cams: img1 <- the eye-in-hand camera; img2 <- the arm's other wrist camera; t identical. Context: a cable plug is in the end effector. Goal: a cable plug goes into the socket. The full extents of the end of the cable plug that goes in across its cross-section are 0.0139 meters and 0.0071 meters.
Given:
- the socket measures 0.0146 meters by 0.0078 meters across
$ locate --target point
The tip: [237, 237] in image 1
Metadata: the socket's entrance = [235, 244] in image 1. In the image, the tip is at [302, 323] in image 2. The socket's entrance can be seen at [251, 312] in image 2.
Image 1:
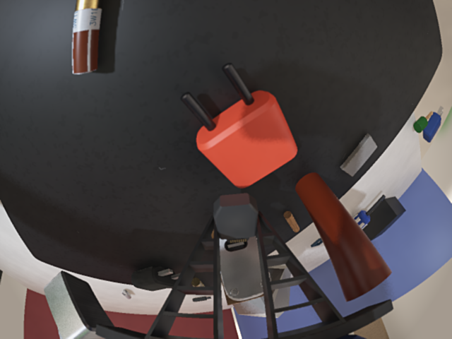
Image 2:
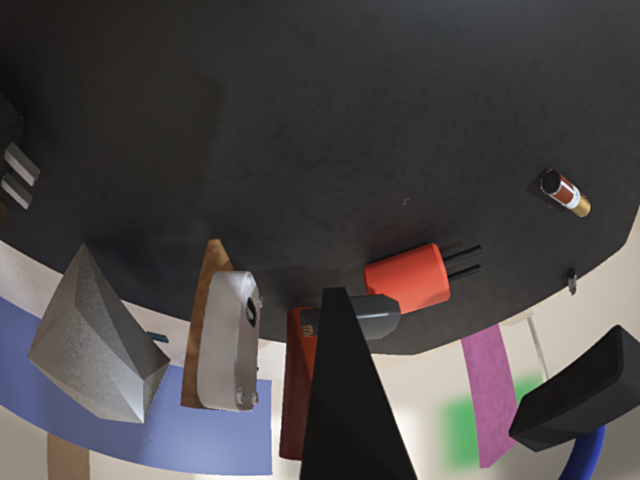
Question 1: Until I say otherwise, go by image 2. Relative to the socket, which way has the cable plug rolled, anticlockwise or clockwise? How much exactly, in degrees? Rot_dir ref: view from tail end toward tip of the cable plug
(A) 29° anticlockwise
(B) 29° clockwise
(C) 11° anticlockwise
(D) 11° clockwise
D
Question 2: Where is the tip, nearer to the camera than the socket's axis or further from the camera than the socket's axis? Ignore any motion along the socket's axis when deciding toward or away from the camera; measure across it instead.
nearer
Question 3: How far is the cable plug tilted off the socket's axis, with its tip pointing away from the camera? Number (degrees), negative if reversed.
2
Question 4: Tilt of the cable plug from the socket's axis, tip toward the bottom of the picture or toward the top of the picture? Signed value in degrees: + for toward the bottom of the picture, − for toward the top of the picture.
1
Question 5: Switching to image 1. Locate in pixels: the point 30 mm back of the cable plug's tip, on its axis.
[235, 208]
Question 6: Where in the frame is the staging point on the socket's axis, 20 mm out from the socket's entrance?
[236, 230]
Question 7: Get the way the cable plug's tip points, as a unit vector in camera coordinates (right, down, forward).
[0.09, 0.74, 0.67]
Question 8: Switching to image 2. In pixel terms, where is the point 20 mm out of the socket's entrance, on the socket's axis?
[302, 312]
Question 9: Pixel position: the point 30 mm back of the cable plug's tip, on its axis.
[380, 317]
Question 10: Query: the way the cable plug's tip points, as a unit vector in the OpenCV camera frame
[-1.00, 0.06, 0.00]
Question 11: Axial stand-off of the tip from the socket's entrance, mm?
19.9 mm
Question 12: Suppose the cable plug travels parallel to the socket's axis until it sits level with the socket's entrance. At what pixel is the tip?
[250, 323]
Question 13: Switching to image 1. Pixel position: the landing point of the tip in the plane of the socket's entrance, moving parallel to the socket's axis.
[237, 249]
